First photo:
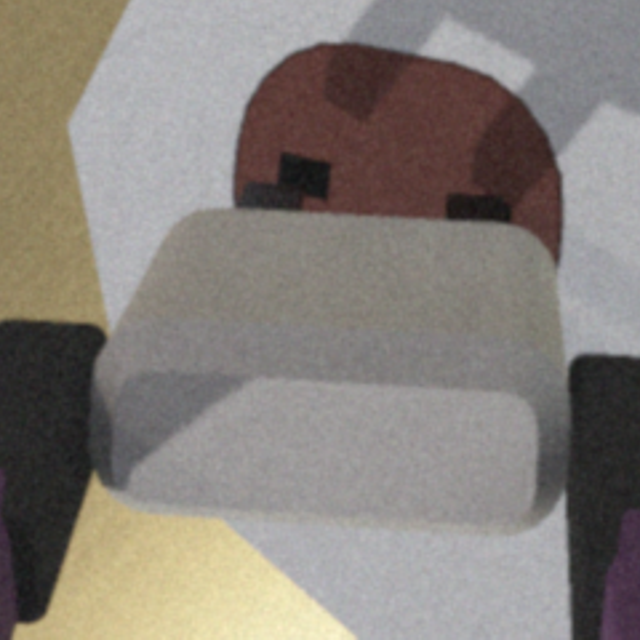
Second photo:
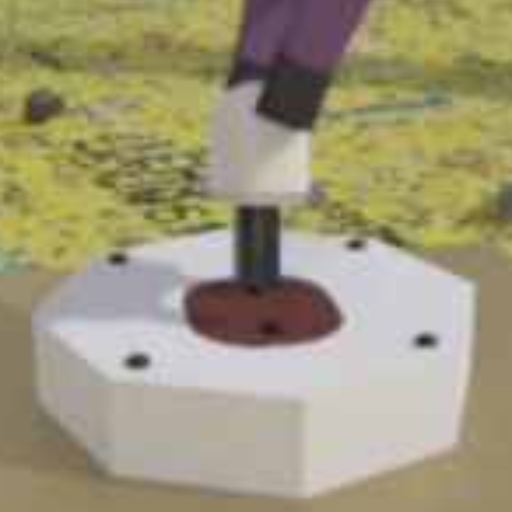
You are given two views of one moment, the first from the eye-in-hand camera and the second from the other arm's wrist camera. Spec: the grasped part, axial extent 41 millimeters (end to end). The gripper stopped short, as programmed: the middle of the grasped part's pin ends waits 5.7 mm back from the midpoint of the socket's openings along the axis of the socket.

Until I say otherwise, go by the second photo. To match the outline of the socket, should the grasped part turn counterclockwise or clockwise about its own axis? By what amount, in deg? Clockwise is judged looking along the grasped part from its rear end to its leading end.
3 deg clockwise
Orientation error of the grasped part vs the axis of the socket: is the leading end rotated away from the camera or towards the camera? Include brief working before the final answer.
If it were straight, the grasped part would be seen about 69° from end-on
It's seen about 86° from end-on
Its rear end leans 86 - 69 = 17° away from the camera, so its leading end points towards the camera
=> Towards
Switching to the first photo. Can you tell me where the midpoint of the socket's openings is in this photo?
(390, 196)
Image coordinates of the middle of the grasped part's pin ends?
(374, 204)
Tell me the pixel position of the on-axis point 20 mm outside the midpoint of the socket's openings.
(317, 265)
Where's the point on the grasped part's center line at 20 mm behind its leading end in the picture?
(354, 301)
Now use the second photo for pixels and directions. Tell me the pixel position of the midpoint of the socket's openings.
(261, 308)
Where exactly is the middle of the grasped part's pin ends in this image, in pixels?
(256, 283)
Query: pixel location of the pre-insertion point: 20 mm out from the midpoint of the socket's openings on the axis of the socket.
(261, 219)
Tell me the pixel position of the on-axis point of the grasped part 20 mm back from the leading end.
(256, 189)
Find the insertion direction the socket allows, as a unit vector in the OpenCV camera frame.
[0.02, 0.96, 0.27]
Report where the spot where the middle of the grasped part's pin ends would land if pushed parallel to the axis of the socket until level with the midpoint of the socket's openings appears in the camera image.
(256, 308)
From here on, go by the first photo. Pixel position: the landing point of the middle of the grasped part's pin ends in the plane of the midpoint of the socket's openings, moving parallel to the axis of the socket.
(393, 187)
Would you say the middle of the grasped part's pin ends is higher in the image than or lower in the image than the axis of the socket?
Higher
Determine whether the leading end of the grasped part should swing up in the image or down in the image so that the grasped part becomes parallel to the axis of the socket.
Down
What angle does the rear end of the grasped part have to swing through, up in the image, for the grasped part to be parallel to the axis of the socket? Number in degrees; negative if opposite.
5
